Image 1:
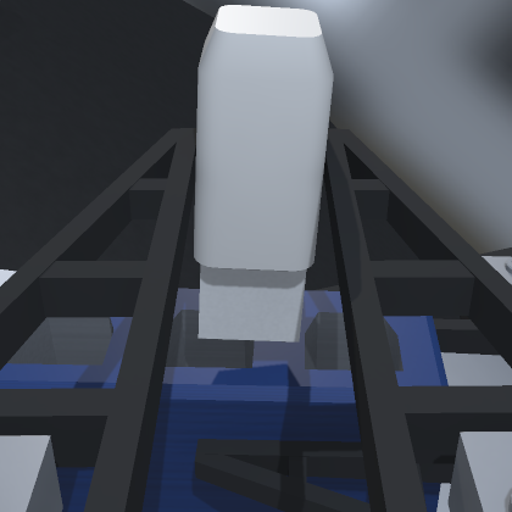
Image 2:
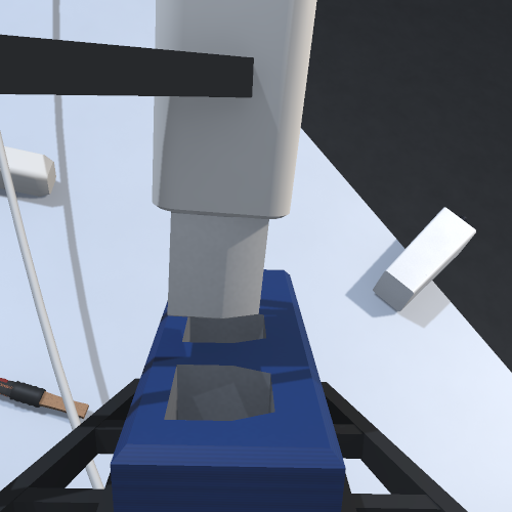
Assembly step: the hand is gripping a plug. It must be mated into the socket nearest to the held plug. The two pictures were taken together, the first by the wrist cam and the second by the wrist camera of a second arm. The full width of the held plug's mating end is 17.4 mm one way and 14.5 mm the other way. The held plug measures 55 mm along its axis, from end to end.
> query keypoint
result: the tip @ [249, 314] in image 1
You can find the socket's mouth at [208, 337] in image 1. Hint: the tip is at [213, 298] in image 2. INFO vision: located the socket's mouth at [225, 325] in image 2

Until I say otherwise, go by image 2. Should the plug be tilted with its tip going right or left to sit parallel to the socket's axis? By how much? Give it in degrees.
3.7° right

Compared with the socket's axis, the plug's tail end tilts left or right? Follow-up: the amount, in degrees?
3.7° right

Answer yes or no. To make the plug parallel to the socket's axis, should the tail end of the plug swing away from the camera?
Yes

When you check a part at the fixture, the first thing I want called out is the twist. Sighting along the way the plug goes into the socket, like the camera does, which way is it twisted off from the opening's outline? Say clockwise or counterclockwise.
counterclockwise

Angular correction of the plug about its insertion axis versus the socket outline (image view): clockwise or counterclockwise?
clockwise

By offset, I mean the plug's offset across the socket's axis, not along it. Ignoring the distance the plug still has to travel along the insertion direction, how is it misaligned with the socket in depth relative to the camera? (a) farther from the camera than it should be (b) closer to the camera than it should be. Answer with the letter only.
b

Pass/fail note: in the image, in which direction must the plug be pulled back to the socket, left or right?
Right

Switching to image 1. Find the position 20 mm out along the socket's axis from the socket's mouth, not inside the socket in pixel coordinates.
[202, 252]

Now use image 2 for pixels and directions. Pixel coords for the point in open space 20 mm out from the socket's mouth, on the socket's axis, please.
[227, 216]

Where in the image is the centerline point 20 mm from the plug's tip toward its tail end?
[222, 177]

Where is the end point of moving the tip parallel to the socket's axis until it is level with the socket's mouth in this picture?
[213, 341]

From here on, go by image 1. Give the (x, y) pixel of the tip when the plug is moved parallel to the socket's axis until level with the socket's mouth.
[250, 346]

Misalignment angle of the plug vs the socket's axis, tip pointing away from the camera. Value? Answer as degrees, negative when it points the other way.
-3.3
